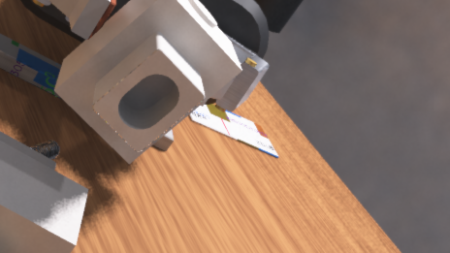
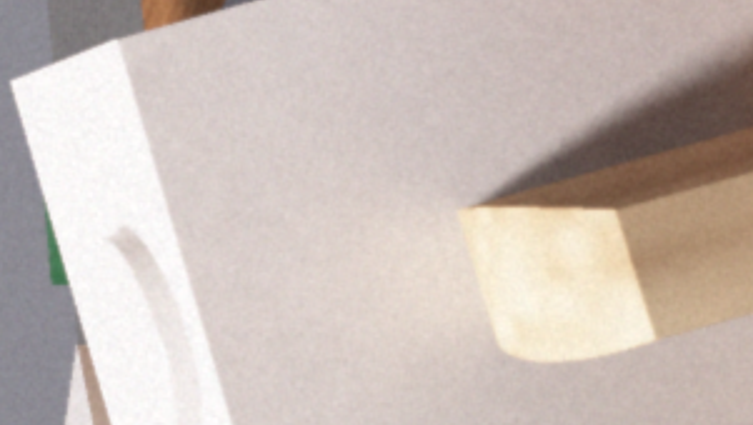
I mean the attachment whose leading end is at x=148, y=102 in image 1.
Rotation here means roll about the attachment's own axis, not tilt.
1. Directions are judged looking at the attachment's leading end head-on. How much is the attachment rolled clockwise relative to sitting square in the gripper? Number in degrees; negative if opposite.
16

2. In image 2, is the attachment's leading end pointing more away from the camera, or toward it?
away
